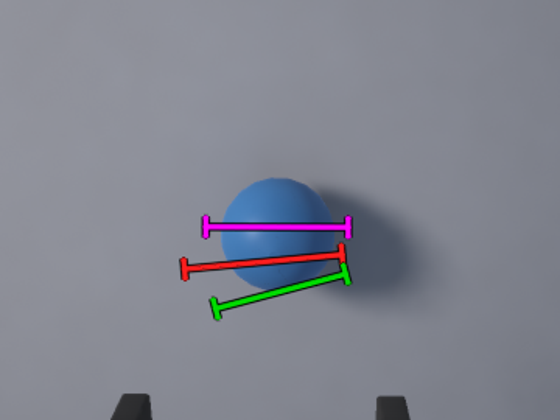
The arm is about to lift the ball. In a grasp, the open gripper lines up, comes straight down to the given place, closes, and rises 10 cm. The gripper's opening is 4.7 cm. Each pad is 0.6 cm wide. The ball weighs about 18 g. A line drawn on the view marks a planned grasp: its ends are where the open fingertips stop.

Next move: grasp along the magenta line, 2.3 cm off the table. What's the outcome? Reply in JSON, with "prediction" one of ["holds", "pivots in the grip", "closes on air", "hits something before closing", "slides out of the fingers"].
{"prediction": "holds"}
